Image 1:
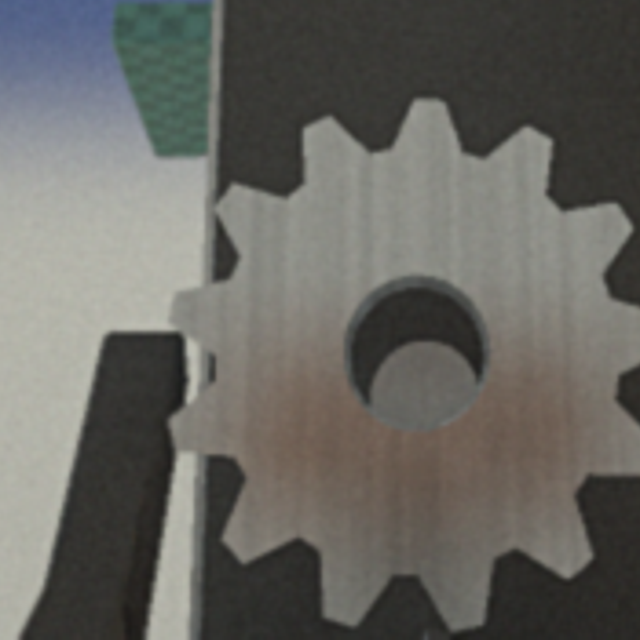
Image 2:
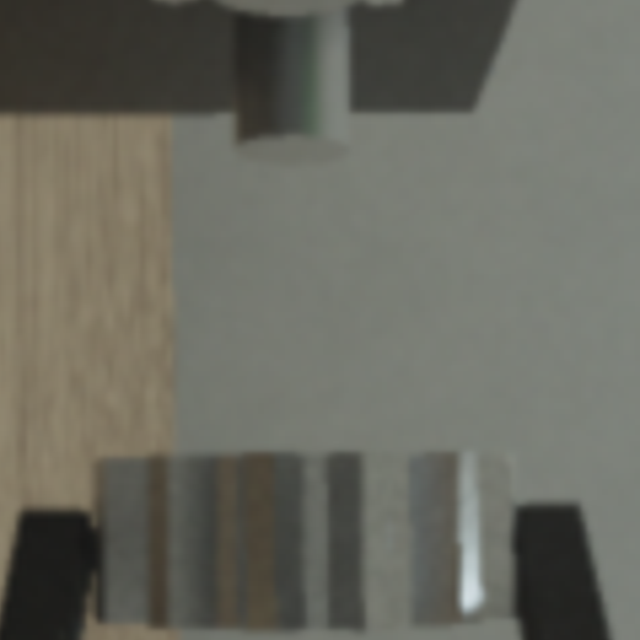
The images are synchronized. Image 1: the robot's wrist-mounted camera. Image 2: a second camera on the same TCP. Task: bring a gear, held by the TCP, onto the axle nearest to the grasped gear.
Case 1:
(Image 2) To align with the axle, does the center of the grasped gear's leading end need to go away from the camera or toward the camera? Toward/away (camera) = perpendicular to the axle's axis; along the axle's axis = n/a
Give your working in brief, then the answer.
Leading end at [303, 463], axle at [292, 151]
Gap along the axis ≈ 33.1 mm
Pushed straight on, it lands at [299, 159]
Its miss has a component of 8.8 px away from the camera
Scale that way ≈ 2.34 px/mm
Offset = 8.8 / 2.34 = 3.8 mm
Answer: toward
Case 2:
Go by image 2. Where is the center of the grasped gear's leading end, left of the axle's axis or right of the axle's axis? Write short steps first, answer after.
Leading end at [303, 463], axle at [292, 151]
Gap along the axis ≈ 33.1 mm
Pushed straight on, it lands at [299, 159]
Its miss has a component of 7.3 px right
Scale that way ≈ 9.25 px/mm
Offset = 7.3 / 9.25 = 0.8 mm
Answer: right
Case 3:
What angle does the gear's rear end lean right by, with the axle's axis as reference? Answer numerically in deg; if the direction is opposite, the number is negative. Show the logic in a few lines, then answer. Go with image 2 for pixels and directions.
Leading end at [303, 463]
10 mm back along its center line: [304, 557]
If it were straight, that would be at [304, 557]
The difference has a component of 0.0 px right
At about 9.65 px/mm, that's 0.0 / 9.65 = 0.0 mm
Its rear end leans asin(0.0 / 10) = 0° that way
Answer: 0
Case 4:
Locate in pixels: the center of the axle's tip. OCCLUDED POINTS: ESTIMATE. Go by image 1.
[425, 398]
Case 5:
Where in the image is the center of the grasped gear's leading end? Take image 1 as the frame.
[417, 356]
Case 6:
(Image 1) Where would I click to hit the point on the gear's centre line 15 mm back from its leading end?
[417, 352]
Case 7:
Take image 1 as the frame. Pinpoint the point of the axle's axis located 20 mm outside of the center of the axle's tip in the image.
[425, 398]
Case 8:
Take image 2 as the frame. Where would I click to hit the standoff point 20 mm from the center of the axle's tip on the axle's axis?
[294, 336]
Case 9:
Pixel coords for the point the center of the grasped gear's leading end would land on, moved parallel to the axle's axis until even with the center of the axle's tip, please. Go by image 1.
[418, 364]
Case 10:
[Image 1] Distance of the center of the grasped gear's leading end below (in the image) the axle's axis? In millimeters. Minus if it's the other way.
-3.7
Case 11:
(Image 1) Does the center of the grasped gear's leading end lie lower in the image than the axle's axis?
no
